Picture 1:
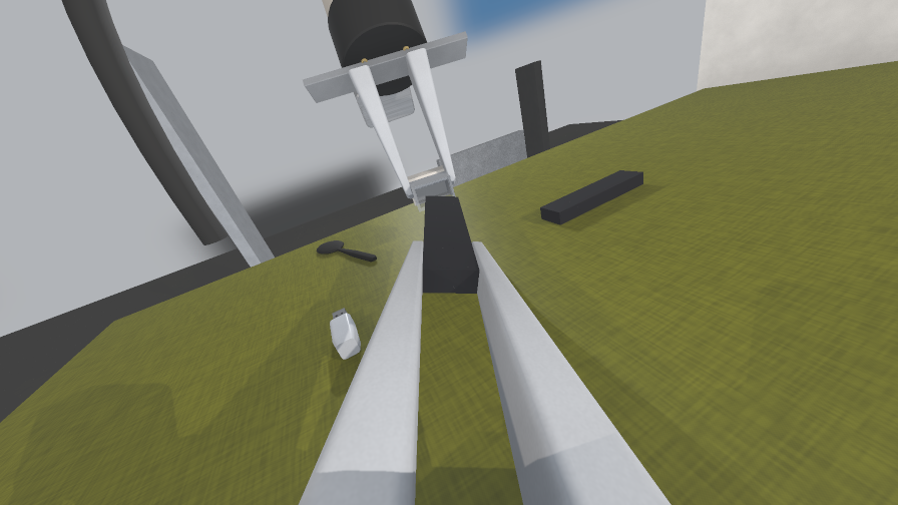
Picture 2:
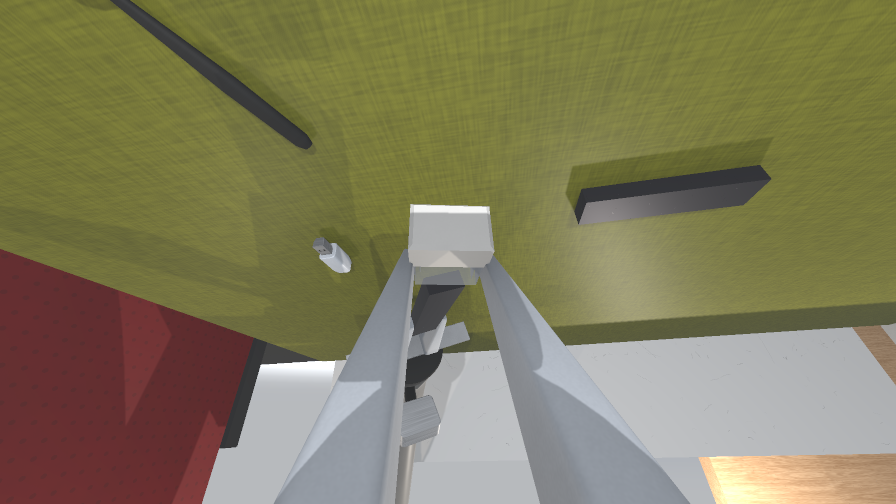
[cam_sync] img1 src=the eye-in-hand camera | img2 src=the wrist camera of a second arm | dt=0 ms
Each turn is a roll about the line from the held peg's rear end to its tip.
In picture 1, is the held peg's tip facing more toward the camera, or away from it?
Away
